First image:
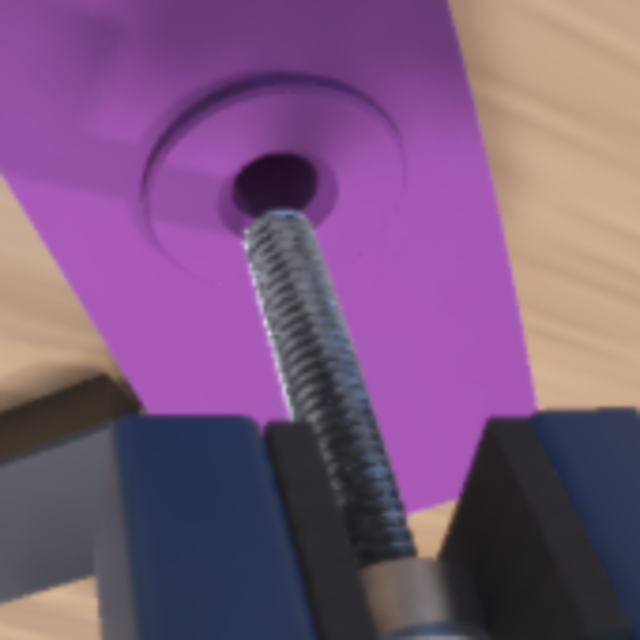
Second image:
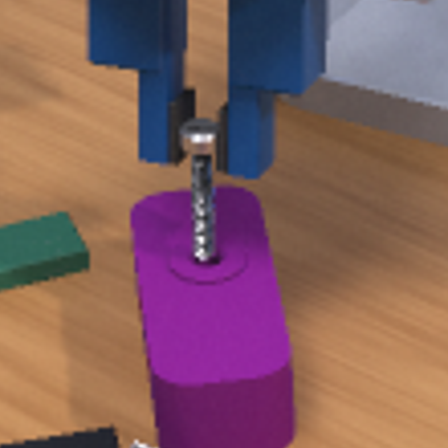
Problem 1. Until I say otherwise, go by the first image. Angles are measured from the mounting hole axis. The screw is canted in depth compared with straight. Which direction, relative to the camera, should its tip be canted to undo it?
Toward the camera
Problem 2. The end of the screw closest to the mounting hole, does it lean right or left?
It leans left.
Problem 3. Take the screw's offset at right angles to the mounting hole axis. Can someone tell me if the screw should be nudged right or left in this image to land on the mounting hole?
It should be nudged right.
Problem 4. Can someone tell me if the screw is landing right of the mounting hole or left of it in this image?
It's landing left of it.
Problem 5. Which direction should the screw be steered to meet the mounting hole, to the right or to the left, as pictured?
It should be steered to the right.
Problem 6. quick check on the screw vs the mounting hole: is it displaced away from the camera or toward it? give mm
away from the camera, 1 mm
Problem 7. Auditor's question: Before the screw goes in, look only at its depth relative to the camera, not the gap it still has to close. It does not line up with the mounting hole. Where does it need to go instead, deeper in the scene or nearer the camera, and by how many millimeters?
Nearer the camera, 1 mm
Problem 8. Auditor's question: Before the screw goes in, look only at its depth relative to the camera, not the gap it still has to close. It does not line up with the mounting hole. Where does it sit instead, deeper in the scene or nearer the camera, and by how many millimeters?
Deeper in the scene, 1 mm
